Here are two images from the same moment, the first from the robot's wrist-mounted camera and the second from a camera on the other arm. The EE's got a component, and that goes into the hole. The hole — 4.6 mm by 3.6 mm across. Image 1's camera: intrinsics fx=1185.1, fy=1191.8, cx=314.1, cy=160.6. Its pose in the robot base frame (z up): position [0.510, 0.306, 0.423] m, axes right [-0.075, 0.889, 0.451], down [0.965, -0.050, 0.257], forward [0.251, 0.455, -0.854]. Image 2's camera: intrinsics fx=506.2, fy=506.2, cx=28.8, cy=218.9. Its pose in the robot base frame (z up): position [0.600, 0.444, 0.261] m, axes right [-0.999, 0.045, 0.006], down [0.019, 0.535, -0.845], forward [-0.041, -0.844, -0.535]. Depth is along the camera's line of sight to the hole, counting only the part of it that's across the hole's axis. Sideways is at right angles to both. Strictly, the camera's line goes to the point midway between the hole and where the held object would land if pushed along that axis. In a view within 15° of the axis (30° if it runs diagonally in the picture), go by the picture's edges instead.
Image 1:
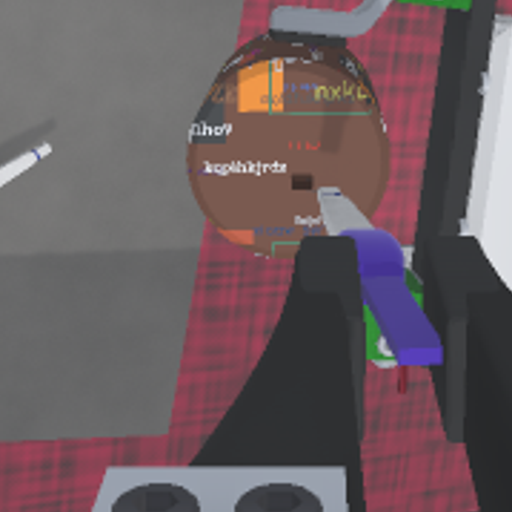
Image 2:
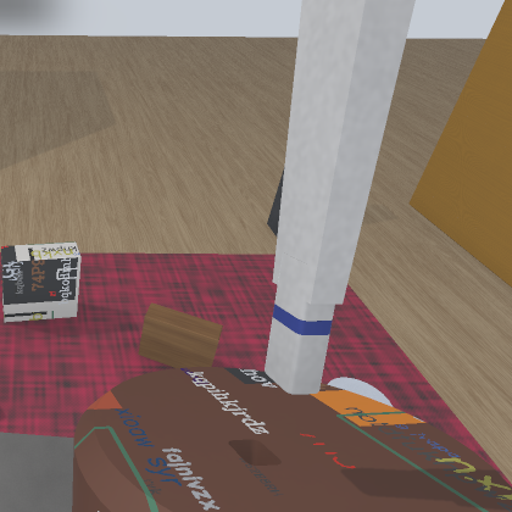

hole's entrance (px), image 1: (302,181)
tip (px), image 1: (328,194)
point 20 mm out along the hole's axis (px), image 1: (301,207)
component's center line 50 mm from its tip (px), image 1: (372,270)
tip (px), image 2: (290,381)
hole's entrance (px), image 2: (254,452)
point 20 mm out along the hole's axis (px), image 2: (265,253)
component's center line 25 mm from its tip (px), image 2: (339,87)
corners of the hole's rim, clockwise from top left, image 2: (225,440), (257,438), (285,464), (250,466)
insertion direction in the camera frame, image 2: [-0.02, 1.00, 0.09]
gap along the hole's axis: 0.0094 m
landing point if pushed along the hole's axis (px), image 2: (283,483)
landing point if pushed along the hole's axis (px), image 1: (327,182)

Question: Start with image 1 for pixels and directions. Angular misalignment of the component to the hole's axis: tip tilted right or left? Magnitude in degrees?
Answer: left, 7.4 degrees

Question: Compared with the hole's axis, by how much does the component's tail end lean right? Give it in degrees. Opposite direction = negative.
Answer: 7.4

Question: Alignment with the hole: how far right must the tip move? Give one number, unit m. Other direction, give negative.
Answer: -0.0052

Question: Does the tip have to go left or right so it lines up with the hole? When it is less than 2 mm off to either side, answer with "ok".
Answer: left

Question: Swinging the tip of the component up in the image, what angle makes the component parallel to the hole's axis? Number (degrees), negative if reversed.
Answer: 0.5
